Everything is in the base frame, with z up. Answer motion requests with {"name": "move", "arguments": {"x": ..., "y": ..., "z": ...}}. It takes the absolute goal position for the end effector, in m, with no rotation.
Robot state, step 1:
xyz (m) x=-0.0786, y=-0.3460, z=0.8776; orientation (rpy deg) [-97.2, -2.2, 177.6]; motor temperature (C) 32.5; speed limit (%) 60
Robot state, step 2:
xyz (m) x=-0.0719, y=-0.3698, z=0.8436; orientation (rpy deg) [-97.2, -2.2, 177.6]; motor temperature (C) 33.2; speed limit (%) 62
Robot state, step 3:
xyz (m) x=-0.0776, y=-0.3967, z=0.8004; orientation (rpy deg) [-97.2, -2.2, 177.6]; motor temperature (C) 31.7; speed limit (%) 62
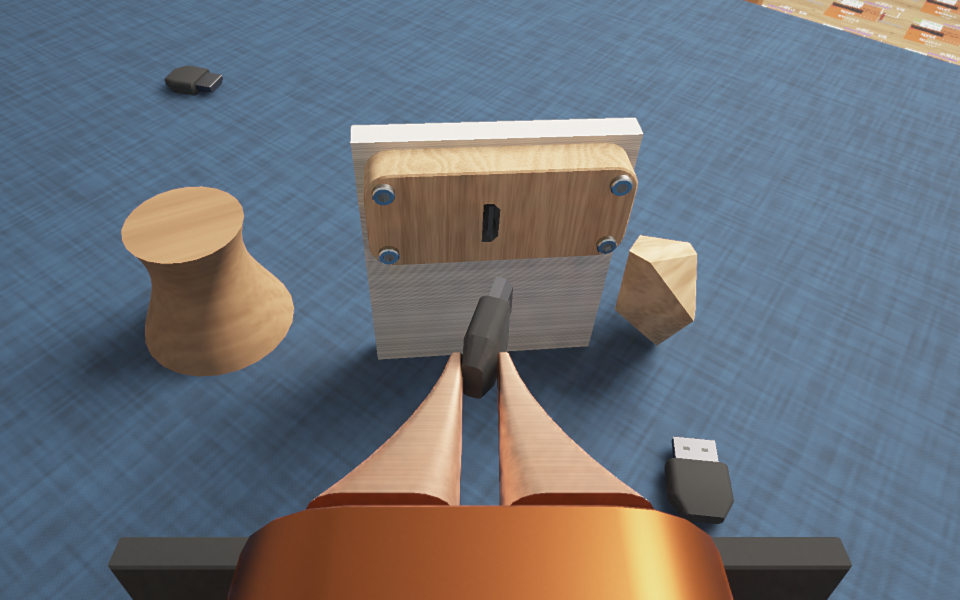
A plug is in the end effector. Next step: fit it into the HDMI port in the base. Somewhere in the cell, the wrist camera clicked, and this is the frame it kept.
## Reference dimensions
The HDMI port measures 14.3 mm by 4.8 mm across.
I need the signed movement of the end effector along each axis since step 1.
x=0.0010, y=-0.0507, z=-0.0772

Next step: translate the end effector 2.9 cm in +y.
{"name": "move", "arguments": {"x": -0.0776, "y": -0.3677, "z": 0.8004}}
